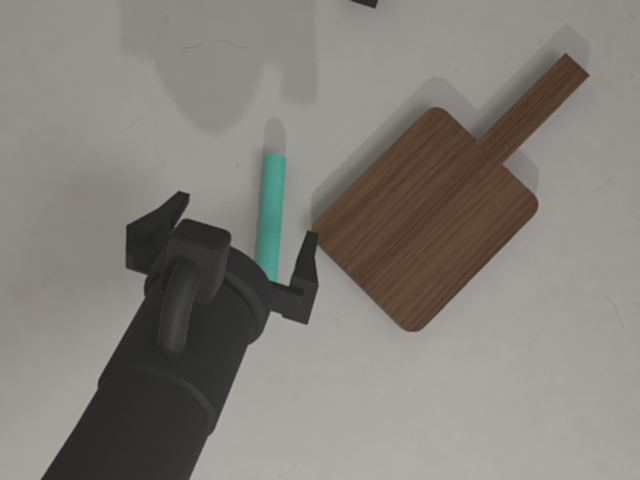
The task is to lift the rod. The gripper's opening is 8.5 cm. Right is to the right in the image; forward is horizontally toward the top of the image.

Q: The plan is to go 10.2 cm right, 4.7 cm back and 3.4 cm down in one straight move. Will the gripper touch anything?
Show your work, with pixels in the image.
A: Path of the gripper's tip: (247, 216) to (390, 286)
Height above the table: 6.0 cm to 2.6 cm
Nothing is in the way.
Answer: No
